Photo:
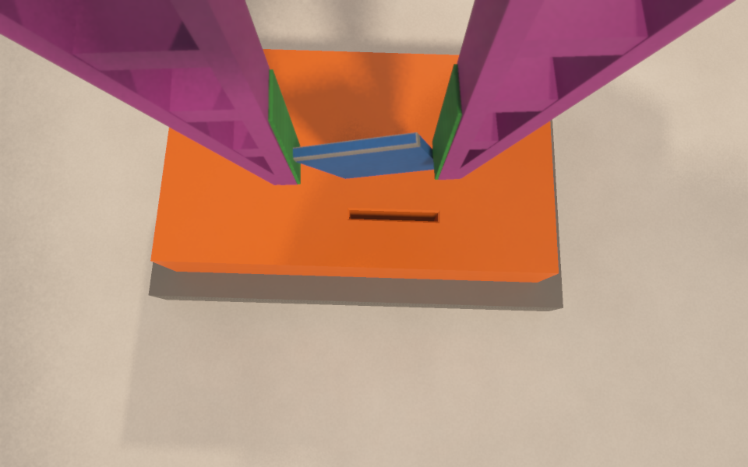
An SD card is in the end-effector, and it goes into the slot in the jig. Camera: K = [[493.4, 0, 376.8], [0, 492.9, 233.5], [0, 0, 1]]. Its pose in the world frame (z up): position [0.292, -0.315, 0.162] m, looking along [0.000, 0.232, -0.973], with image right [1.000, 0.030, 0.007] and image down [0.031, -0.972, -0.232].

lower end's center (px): (392, 169)
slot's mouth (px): (393, 215)
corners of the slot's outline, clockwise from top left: (349, 209), (437, 212), (437, 221), (349, 218)
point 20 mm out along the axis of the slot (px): (396, 192)
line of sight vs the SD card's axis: 16°
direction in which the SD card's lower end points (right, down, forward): [0.26, 0.00, 0.96]
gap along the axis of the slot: 19.7 mm
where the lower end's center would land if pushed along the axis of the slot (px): (390, 195)
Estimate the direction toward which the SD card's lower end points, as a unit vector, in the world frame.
[0.26, 0.23, -0.94]
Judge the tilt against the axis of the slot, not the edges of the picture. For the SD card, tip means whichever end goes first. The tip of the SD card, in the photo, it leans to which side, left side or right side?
right
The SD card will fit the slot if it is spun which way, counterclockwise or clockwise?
clockwise
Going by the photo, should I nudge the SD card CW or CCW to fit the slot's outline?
Nudge it 4° CW.
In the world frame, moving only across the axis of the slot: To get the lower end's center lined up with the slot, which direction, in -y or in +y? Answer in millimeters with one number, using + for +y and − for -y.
-5.8
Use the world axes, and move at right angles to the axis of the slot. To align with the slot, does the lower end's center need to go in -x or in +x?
+x
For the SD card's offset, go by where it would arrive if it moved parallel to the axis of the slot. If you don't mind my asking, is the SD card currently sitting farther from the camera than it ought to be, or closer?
farther
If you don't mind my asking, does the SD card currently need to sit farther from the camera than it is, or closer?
closer
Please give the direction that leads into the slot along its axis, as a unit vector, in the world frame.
[0.00, 0.00, -1.00]
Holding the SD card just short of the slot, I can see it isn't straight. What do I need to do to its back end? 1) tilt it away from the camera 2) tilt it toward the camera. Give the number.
1
